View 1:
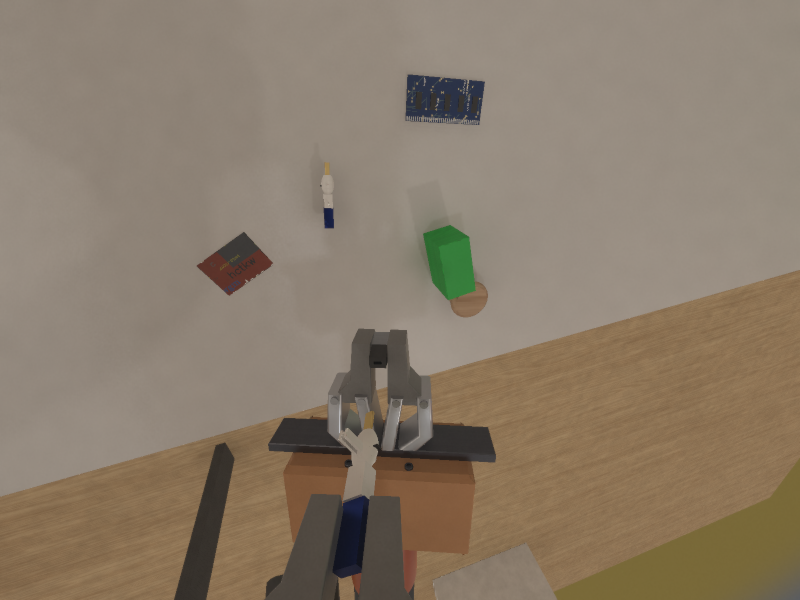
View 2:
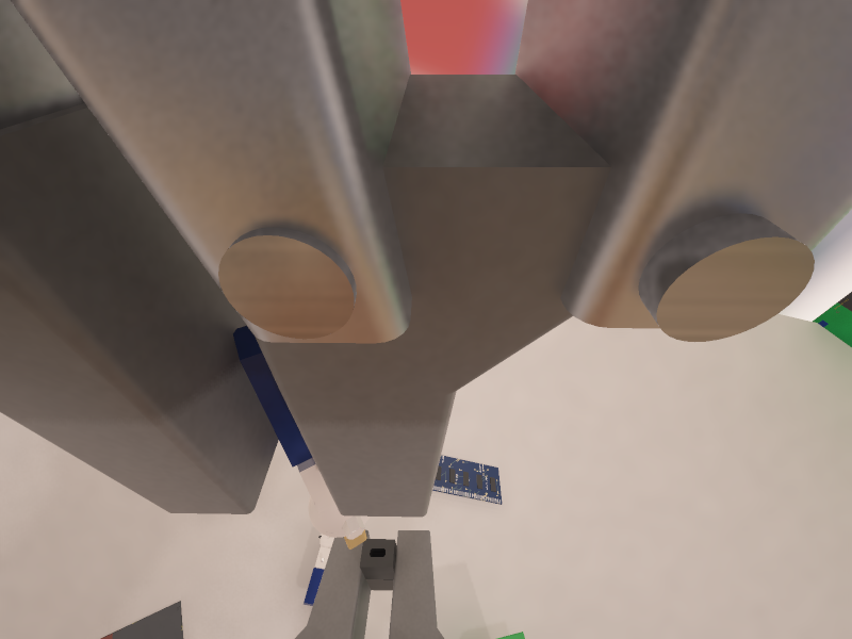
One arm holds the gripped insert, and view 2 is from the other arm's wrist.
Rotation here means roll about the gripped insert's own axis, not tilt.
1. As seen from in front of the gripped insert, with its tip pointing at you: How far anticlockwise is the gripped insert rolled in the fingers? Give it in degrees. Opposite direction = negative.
-32
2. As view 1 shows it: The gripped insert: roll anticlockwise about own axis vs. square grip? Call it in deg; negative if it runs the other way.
32
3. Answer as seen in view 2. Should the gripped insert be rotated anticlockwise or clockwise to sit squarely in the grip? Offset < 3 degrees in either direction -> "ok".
clockwise
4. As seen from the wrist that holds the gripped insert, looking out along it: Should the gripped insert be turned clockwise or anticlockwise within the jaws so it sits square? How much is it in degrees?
clockwise, 32 degrees
